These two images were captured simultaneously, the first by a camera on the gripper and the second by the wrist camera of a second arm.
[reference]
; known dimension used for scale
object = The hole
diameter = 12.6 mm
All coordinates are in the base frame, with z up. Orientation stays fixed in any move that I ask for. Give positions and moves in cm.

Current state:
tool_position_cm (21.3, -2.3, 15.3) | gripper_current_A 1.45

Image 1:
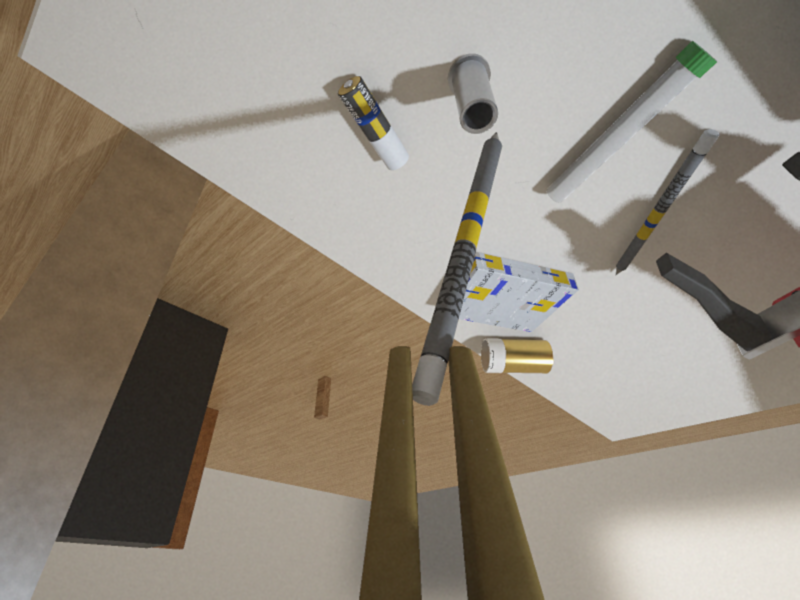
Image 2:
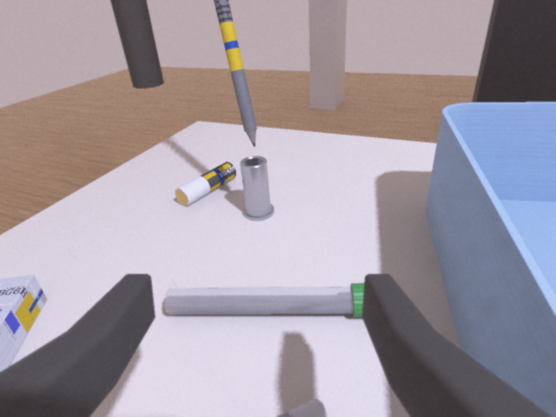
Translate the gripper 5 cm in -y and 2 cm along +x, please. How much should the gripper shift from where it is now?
(2.0, -5.0, 0.0)
